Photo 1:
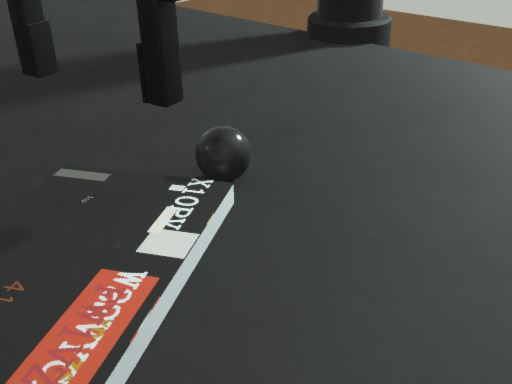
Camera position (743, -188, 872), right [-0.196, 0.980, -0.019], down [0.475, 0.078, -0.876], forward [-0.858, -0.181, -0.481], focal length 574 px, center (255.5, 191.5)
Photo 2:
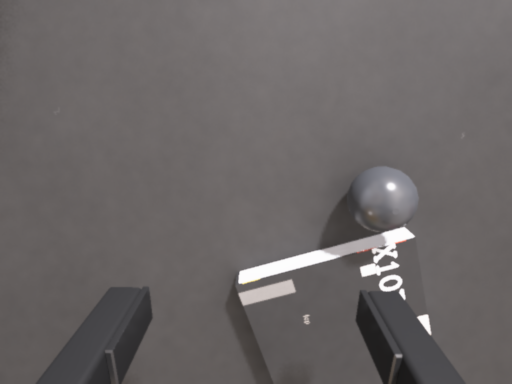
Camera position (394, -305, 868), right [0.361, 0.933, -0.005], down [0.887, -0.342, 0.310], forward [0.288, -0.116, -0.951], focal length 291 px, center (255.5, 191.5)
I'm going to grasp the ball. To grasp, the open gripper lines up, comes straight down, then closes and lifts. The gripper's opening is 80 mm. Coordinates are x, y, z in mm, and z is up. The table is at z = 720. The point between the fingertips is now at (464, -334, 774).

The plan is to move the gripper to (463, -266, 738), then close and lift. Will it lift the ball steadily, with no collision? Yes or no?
Yes
